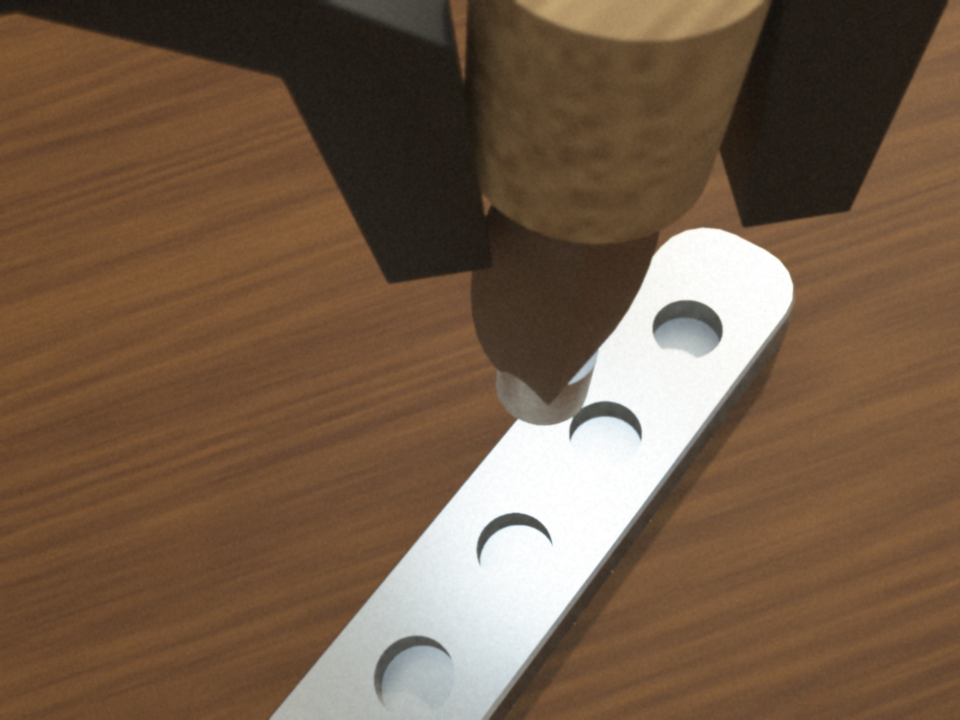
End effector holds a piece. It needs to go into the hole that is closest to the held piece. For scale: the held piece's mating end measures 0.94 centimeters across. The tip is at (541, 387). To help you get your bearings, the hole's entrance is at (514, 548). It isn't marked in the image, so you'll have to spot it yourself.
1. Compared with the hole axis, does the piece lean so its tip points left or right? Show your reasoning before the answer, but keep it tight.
Tip at (541, 387)
30 mm back along its center line: (577, 192)
If it were straight, that would be at (517, 199)
The difference has a component of 60.3 px right
At about 13.1 px/mm, that's 60.3 / 13.1 = 4.6 mm
Its rear end leans asin(4.6 / 30) = 9° that way, so its tip points left
Final answer: left
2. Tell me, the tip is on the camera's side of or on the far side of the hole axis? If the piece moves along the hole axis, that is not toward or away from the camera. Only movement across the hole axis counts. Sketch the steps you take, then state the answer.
Tip at (541, 387), hole at (514, 548)
Gap along the axis ≈ 42.9 mm
Pushed straight in, it lands at (560, 535)
Its miss has a component of 4.5 px away from the camera
Scale that way ≈ 6.9 px/mm
Offset = 4.5 / 6.9 = 0.7 mm
Final answer: far side
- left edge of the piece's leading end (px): (498, 391)
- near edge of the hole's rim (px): (521, 585)
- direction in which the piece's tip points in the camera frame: [-0.04, 0.51, 0.86]
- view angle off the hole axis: 20°
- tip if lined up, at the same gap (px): (479, 404)
